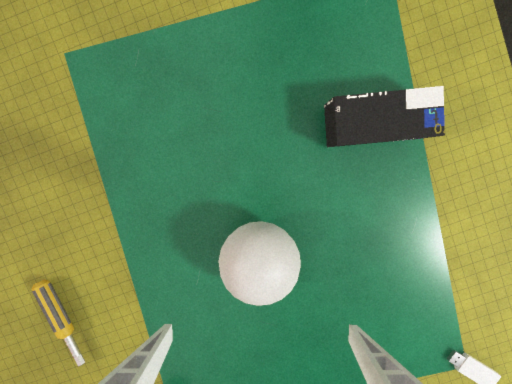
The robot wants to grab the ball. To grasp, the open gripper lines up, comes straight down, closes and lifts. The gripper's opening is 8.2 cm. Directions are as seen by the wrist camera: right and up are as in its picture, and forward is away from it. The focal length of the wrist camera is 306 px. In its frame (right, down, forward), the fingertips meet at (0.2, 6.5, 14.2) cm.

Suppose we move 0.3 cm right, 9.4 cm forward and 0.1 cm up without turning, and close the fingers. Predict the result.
It slips out of the fingers as they lift.

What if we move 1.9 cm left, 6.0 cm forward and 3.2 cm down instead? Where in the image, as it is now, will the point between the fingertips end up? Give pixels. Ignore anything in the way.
(229, 339)

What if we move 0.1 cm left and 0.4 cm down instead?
(258, 341)

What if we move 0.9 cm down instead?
(260, 351)

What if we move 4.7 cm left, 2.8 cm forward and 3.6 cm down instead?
(175, 374)
